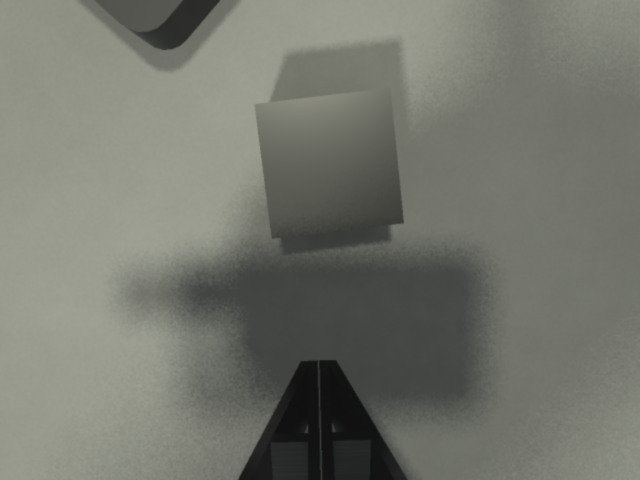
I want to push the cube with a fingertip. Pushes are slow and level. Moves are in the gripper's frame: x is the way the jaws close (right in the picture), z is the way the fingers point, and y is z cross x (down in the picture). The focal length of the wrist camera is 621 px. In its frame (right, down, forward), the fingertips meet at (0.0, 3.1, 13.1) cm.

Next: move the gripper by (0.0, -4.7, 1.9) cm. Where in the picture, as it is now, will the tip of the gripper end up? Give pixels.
(314, 144)

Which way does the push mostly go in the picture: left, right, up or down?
up

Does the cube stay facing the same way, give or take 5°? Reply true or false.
false
